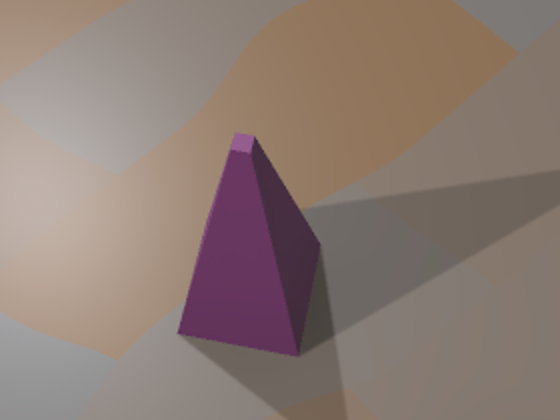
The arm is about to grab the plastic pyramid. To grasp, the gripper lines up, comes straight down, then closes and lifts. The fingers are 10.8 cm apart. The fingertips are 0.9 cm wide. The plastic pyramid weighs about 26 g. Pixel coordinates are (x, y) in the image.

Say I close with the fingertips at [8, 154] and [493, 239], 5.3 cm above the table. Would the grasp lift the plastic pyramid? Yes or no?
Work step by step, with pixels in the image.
Way in: clear.
The fingers overlap it by 2.4 cm from their tips.
Width at the pads: 1.2 cm
Once gripped, the pads press on it about 10° from head-on.
Weight: about 26 g
Center of mass: [248, 254], 0.0 cm horizontally from the middle of where it's gripped
The pads can hold that.
Answer: Yes
